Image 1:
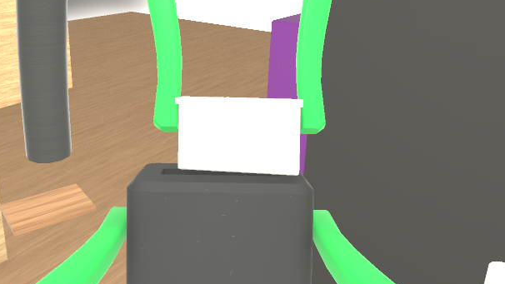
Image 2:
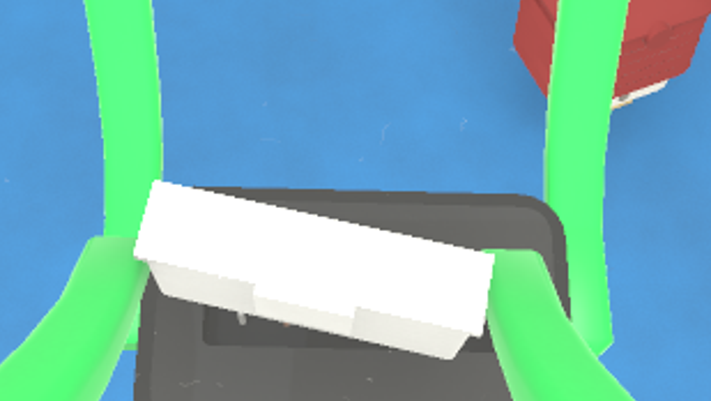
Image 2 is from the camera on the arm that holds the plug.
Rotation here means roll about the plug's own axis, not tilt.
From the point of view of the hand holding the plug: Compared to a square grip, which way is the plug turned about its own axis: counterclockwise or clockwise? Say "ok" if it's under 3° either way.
Clockwise
